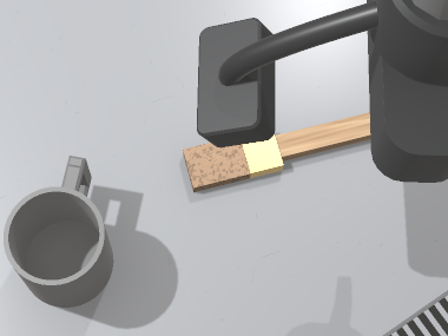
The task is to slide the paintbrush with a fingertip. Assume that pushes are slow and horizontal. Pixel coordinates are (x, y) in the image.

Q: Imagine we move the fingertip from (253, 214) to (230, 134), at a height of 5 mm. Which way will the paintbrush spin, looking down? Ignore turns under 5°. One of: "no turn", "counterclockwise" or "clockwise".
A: clockwise
